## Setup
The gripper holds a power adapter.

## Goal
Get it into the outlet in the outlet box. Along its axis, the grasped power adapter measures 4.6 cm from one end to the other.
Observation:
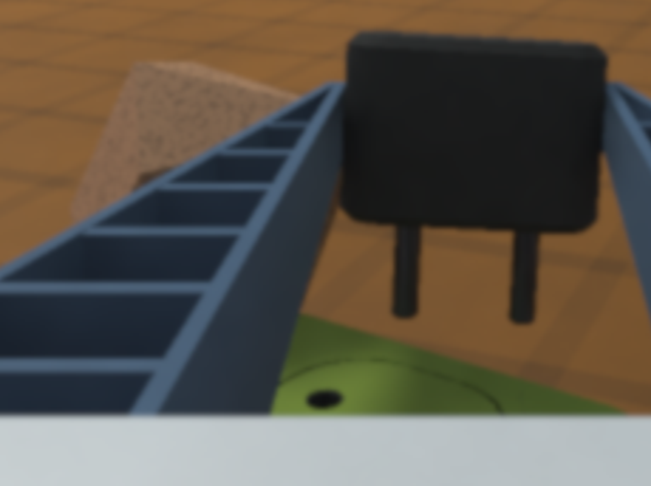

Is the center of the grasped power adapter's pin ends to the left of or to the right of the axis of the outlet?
Right

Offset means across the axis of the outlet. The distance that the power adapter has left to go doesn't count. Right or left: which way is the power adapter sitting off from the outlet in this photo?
right

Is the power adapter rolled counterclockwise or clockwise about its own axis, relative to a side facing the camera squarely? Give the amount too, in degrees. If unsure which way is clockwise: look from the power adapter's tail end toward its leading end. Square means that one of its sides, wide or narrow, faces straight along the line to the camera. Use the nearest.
1° counterclockwise

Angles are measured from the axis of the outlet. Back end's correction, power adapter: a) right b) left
b

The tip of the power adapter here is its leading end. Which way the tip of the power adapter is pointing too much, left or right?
It points too much to the left.

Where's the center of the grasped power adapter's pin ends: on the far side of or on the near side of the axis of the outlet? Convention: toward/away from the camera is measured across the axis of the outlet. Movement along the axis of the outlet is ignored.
Far side

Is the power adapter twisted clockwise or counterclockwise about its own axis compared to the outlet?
Counterclockwise

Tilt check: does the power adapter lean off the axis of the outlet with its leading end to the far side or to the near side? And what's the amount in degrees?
10° to the near side

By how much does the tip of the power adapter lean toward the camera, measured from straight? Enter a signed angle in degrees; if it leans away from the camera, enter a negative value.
10°

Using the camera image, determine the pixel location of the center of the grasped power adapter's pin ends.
(463, 319)

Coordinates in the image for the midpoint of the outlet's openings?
(377, 417)

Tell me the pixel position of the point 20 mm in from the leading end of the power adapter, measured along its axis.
(469, 197)

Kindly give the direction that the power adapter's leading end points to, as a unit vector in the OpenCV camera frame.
[-0.05, 0.99, 0.10]

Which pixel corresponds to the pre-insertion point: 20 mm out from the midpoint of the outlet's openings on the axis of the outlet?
(374, 288)

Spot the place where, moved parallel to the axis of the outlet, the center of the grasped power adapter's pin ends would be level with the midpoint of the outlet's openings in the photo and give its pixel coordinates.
(463, 334)

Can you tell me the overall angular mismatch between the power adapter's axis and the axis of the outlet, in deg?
10
